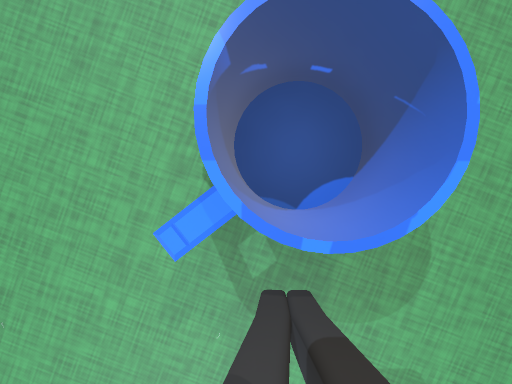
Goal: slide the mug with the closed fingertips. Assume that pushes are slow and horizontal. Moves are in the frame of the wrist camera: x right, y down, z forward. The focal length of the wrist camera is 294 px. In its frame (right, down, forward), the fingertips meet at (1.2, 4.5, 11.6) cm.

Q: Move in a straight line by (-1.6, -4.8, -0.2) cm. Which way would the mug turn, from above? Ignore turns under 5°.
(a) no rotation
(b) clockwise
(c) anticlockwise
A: b

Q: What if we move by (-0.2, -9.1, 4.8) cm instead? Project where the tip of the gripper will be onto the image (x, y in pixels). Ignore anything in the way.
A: (273, 109)

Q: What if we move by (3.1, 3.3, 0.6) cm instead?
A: (359, 380)
